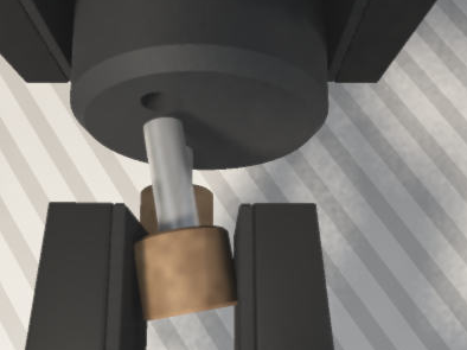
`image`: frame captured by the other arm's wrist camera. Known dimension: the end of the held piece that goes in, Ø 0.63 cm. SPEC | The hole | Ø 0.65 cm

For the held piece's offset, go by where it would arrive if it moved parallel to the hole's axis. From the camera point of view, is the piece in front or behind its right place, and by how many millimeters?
Behind, 2 mm
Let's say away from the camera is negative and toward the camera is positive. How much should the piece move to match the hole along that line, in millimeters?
+2 mm
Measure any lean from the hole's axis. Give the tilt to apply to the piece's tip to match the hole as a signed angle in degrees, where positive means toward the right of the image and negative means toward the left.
+10°
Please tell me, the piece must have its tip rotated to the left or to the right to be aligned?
To the right.
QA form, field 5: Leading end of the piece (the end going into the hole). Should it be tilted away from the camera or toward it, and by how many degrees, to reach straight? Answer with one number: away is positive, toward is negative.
-2°
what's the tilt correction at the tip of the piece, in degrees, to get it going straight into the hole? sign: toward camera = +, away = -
+2°
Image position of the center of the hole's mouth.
(161, 102)
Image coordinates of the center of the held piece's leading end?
(162, 126)
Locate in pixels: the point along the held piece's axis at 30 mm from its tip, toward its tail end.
(193, 312)
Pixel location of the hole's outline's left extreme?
(140, 101)
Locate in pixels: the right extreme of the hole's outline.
(181, 104)
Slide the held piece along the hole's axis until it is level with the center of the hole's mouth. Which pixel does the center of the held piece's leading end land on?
(163, 108)
